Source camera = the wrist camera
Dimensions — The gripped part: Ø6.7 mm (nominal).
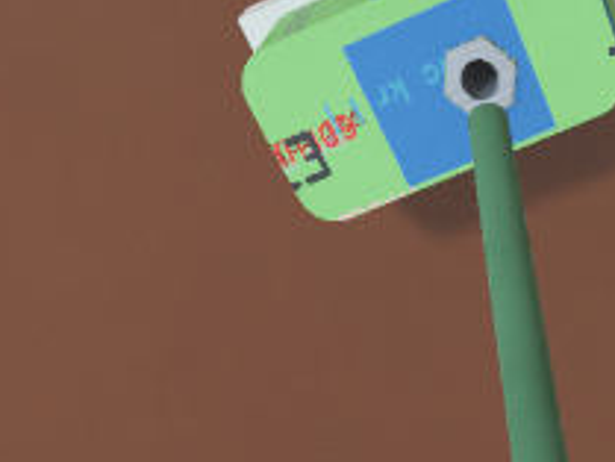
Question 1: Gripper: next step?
Tilt the gripped part's tail end 10° to the left and 6° nearer to the camera, pivoting on its tip. Move the gripped part 3.0 mm to the left and 1.5 mm further from the camera. Then push it straight in.
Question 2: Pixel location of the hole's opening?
[479, 80]
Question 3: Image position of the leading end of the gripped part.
[488, 122]
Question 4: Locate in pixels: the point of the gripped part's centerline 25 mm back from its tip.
[500, 201]
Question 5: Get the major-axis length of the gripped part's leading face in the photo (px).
41
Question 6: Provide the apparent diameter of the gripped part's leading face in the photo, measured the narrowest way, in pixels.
40
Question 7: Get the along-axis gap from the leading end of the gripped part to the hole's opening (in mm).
25.3
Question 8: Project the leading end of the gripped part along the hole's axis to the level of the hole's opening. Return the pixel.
[498, 76]
